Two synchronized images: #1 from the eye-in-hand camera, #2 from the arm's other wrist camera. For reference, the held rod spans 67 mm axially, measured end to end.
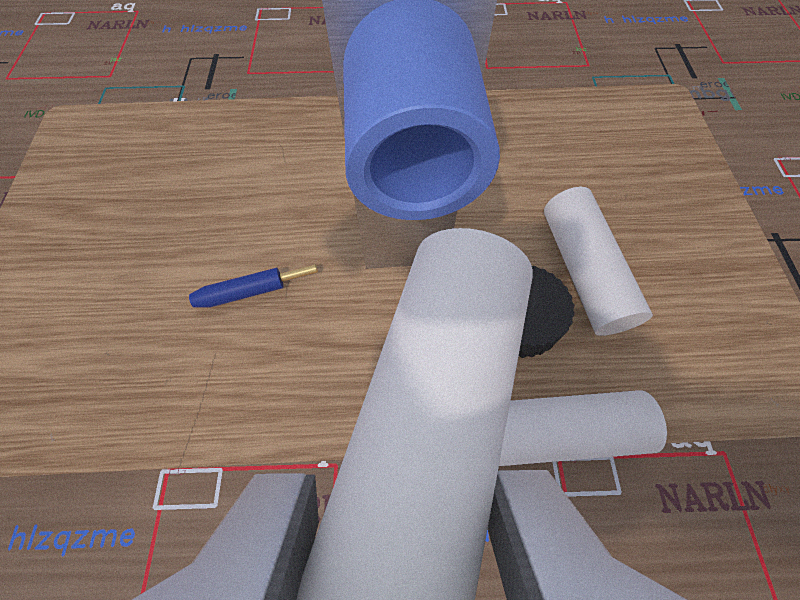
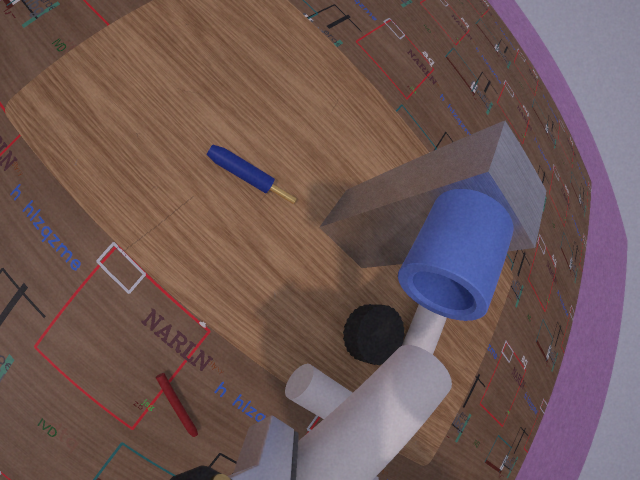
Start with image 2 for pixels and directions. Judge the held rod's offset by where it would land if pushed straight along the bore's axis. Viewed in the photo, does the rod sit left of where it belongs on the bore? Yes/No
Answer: No
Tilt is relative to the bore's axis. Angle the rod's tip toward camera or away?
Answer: toward
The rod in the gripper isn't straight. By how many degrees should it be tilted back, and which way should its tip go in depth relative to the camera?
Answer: 18°, tip toward the camera
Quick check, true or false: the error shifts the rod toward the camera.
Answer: False
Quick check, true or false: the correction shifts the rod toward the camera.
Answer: True
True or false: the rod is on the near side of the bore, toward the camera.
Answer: False
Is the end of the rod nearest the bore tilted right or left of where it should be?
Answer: right
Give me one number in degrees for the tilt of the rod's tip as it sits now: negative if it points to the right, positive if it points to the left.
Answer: -12°
